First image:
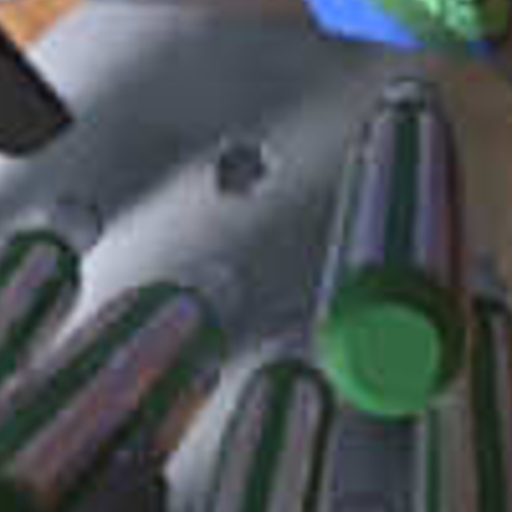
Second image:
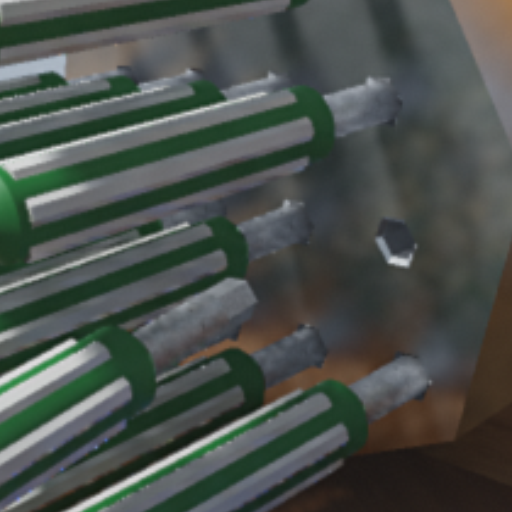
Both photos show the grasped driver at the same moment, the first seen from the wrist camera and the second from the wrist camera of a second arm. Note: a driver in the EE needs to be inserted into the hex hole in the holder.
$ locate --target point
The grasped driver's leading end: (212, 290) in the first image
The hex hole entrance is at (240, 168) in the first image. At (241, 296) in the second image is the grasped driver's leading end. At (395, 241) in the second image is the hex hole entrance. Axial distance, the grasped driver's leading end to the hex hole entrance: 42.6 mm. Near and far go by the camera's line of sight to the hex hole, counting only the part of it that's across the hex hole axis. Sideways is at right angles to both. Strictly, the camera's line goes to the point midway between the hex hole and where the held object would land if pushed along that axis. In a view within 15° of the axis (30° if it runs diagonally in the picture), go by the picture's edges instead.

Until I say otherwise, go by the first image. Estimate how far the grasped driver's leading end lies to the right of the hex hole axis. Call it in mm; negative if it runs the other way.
3.7
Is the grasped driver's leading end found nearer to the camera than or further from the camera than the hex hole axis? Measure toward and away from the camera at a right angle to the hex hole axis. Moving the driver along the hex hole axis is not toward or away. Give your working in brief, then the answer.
The first image: tip at (212, 290), hex hole at (240, 168)
The second image: tip at (241, 296), hex hole at (395, 241)
Let g be the gap along the axis, d the offset away from the first image's camera, and s the offset to the right in the first image
s ≈ 3.7 mm
In the first image it looks 17.6 mm out along the axis: 0.33 g + 0.95 d - 0.02 s = 17.6
In the second image it looks 34.1 mm out along the axis: 0.72 g + 0.26 d + 0.64 s = 34.1
Solving: g = 42.7 mm, d = 3.8 mm
=> further
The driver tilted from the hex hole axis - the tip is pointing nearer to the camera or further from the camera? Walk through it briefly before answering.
If it were straight, the driver would be seen about 23° from end-on
It's seen about 15° from end-on
Its rear end leans 23 - 15 = 8° nearer to the camera, so its tip points further from the camera
=> further
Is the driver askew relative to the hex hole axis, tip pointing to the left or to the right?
right
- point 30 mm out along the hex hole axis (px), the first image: (213, 227)
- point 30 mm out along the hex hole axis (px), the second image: (302, 282)
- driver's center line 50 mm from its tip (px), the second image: (60, 406)
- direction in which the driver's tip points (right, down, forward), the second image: [0.57, -0.22, 0.79]
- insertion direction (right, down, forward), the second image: [0.71, -0.18, 0.68]
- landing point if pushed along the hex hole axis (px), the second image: (378, 238)
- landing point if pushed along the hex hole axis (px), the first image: (249, 196)
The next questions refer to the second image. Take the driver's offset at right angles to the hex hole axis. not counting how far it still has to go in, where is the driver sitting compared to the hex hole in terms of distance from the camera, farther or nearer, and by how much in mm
farther, 4.9 mm
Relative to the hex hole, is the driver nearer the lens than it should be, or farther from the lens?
Farther
